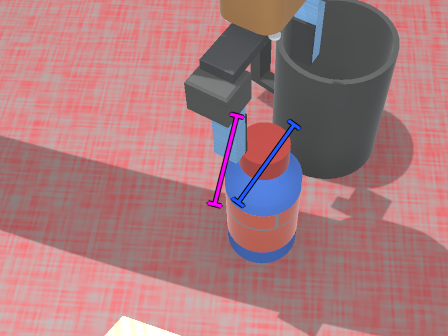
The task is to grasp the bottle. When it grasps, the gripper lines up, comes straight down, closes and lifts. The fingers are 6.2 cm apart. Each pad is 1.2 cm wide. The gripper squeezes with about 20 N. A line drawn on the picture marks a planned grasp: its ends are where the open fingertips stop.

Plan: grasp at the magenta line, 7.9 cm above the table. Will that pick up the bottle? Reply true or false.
false
